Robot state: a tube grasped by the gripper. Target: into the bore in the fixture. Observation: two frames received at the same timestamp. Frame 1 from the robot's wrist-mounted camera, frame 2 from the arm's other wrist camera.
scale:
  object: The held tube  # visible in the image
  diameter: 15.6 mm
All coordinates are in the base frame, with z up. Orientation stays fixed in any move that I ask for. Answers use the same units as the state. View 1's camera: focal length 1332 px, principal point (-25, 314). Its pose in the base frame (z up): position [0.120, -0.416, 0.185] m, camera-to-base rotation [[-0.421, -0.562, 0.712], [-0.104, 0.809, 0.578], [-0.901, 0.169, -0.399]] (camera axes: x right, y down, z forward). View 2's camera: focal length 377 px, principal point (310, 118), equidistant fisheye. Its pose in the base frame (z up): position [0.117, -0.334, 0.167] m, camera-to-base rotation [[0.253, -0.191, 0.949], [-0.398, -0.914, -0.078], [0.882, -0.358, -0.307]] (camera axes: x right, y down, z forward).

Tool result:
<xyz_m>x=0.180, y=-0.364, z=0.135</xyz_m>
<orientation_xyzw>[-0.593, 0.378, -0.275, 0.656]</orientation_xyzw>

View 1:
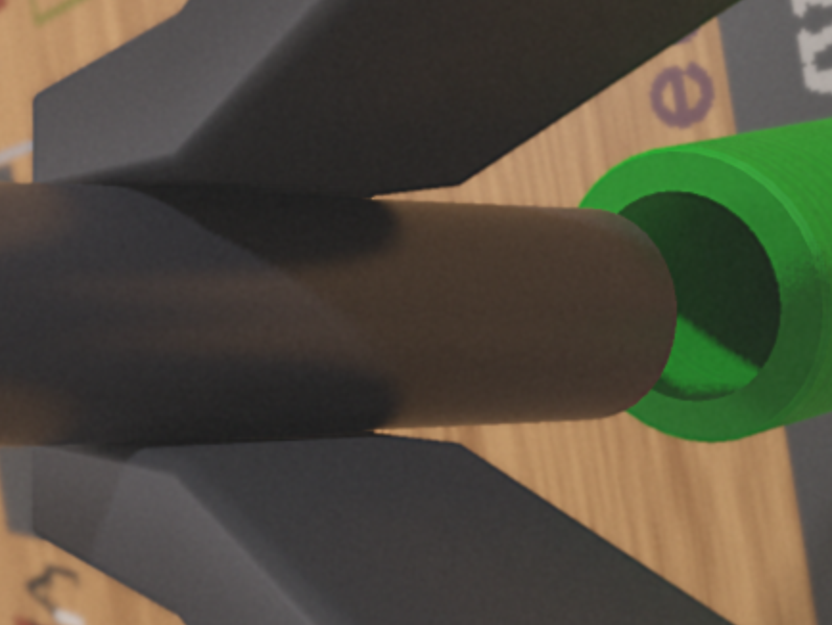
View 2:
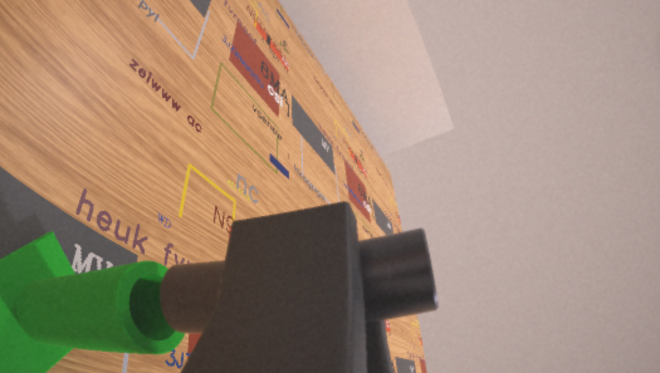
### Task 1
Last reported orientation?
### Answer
[-0.593, 0.378, -0.275, 0.656]

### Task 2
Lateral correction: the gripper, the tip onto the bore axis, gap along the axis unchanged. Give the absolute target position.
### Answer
x=0.179, y=-0.365, z=0.135

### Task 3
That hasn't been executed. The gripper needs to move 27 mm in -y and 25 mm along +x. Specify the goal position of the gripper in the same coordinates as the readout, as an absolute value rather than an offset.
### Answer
x=0.205, y=-0.391, z=0.135
